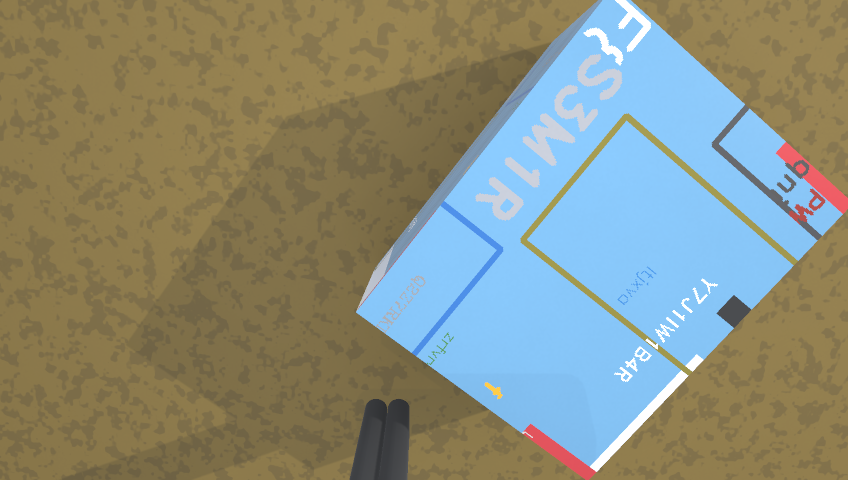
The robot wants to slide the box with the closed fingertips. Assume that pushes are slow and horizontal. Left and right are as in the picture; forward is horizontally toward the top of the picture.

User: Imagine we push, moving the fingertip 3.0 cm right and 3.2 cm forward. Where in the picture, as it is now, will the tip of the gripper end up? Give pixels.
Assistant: (486, 315)

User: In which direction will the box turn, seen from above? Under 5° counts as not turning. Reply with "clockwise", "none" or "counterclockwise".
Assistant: none
